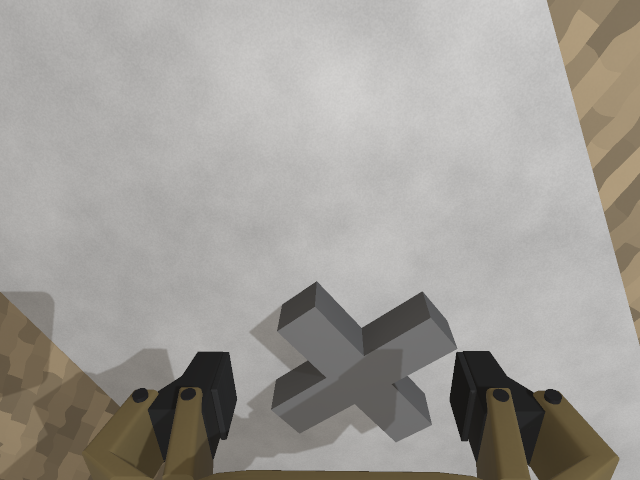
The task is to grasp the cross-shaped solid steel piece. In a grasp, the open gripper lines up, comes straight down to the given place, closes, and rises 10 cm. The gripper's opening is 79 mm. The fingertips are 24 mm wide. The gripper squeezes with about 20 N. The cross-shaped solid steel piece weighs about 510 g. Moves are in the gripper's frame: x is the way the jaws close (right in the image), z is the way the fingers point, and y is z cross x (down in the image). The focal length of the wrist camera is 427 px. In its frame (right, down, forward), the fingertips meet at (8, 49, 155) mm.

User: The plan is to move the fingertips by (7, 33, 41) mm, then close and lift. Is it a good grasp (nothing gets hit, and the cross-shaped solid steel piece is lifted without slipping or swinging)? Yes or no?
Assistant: Yes
